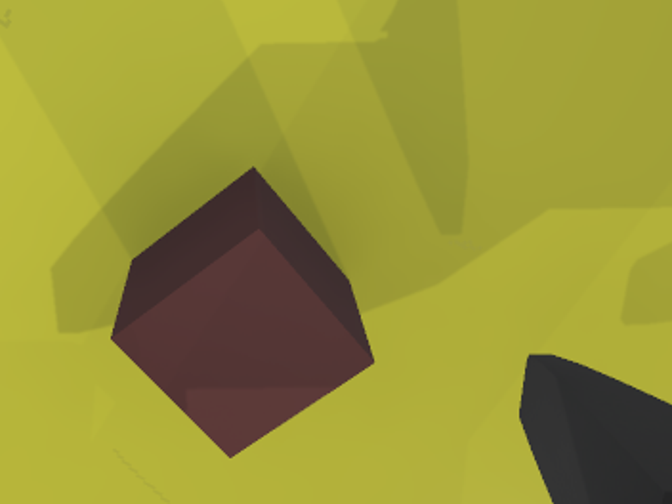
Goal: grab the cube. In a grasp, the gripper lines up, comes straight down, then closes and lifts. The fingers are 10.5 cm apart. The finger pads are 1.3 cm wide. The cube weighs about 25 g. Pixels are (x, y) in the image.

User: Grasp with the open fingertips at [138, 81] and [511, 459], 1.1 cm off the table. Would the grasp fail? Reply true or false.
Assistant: false
